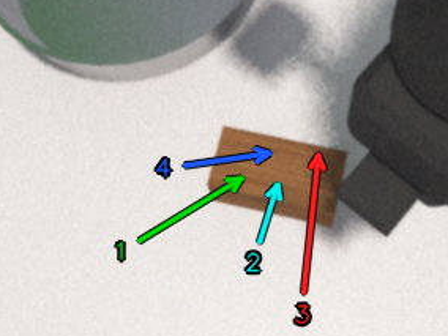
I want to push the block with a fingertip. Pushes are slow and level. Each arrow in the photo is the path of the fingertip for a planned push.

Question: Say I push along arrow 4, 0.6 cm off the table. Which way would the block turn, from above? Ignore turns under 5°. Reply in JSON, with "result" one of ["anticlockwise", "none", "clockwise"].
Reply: {"result": "clockwise"}
